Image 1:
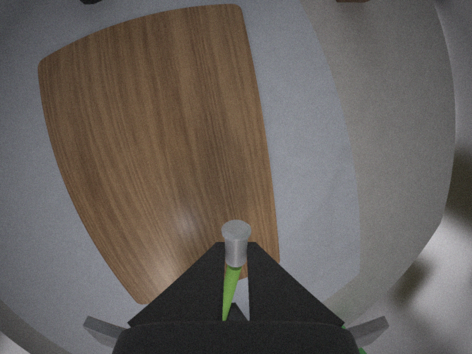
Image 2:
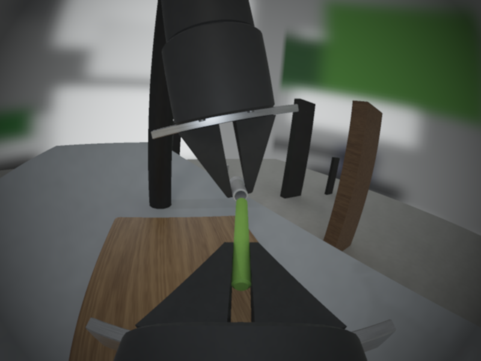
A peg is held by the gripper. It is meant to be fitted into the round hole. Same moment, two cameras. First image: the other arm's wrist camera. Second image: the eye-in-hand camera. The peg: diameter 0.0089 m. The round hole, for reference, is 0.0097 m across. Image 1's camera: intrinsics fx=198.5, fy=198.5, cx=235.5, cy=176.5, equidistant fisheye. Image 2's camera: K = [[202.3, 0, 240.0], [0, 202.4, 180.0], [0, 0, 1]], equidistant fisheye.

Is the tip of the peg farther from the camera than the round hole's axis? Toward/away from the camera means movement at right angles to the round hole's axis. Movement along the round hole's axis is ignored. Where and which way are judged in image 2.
yes

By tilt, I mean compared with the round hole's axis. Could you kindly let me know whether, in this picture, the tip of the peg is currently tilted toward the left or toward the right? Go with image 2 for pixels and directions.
The tip is tilted toward the right.

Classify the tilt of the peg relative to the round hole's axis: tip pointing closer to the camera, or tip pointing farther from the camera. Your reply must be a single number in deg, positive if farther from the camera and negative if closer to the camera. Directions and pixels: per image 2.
4

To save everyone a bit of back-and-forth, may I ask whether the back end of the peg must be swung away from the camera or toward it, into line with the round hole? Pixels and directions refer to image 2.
Away
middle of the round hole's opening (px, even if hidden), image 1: (235, 259)
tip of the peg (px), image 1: (235, 263)
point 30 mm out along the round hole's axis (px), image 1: (235, 287)
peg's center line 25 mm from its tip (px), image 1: (229, 287)
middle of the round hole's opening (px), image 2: (240, 196)
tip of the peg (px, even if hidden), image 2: (241, 202)
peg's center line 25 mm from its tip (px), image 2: (241, 219)
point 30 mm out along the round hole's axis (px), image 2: (247, 216)
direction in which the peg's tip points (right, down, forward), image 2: [0.01, -0.38, 0.93]
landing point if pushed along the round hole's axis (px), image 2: (240, 198)
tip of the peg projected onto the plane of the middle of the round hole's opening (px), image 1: (235, 257)
